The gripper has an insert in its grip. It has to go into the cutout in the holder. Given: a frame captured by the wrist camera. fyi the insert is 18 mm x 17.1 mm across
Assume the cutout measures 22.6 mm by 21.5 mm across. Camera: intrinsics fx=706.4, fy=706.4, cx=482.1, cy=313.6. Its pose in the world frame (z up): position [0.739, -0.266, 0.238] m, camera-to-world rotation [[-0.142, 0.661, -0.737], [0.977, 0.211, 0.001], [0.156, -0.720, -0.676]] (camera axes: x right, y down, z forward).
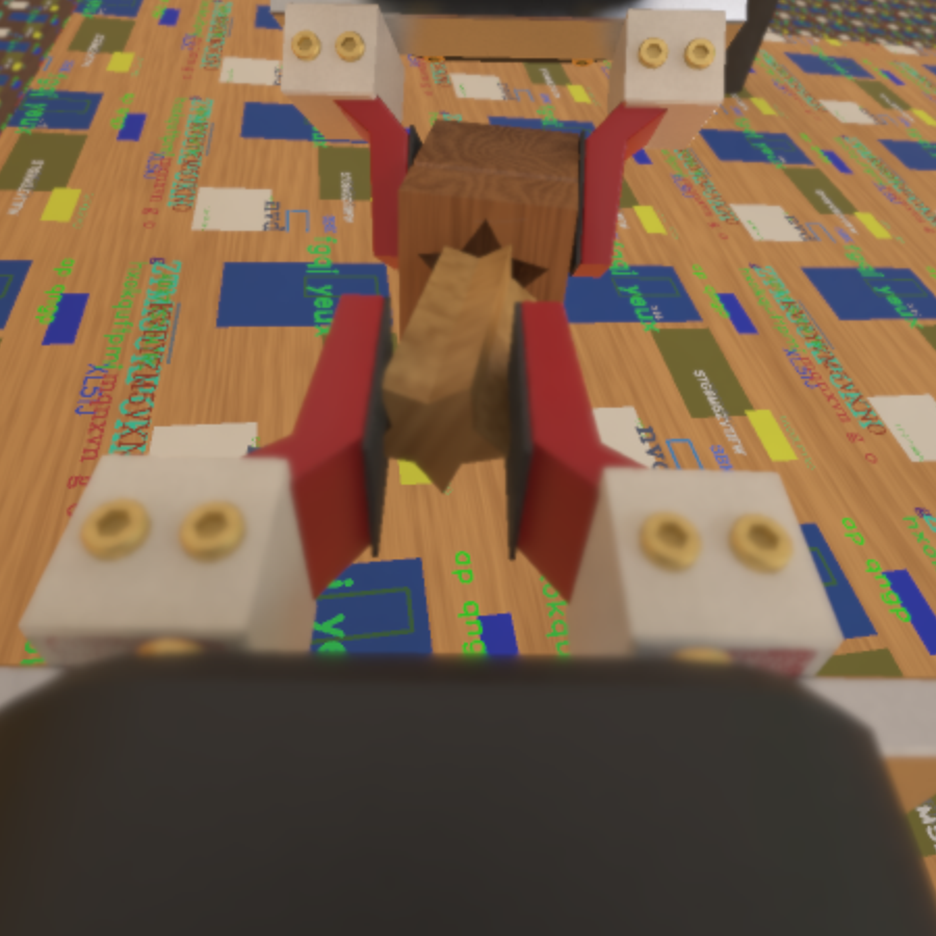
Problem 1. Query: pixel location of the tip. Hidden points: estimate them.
[482, 286]
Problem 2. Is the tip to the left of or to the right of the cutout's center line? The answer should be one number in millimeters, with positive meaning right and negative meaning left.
0.4
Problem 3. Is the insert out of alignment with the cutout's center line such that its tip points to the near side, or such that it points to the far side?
Far side
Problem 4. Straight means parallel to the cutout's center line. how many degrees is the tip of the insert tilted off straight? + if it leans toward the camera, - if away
-3°
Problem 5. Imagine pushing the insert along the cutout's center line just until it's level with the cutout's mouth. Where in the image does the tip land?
[483, 281]
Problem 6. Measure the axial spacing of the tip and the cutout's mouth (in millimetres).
1.6
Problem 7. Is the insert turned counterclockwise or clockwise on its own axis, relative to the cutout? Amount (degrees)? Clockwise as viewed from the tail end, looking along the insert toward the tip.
26° clockwise
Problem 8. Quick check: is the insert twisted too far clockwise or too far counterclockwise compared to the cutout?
clockwise
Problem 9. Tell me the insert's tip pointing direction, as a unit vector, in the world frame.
[-0.98, 0.05, -0.19]
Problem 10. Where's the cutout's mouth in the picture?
[481, 280]
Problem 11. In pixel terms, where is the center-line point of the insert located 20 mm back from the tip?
[461, 350]
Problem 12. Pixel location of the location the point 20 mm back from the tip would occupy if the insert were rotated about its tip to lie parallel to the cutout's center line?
[466, 357]
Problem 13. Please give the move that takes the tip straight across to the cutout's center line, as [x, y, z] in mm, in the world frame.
[0.0, -0.4, 0.1]
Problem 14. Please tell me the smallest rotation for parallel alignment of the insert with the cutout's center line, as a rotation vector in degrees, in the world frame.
[0, 3, 3]
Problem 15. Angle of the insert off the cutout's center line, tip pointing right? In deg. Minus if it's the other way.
3
